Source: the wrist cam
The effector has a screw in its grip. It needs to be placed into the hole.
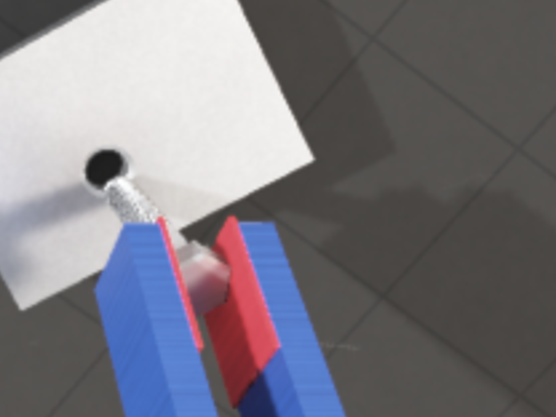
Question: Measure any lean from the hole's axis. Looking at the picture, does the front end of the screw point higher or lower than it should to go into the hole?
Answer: higher
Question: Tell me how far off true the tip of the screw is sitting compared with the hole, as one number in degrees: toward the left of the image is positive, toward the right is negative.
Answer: 3°
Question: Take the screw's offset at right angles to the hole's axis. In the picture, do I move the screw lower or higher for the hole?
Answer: Move it higher in the picture.
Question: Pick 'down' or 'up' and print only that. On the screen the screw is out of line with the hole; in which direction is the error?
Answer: down
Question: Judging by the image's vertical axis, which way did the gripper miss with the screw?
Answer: Down
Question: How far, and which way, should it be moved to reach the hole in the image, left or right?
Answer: 1.4 mm left
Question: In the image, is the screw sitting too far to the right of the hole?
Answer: Yes
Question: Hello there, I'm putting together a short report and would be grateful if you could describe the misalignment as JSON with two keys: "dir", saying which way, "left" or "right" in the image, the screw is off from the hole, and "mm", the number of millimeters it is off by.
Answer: {"dir": "right", "mm": 1.4}
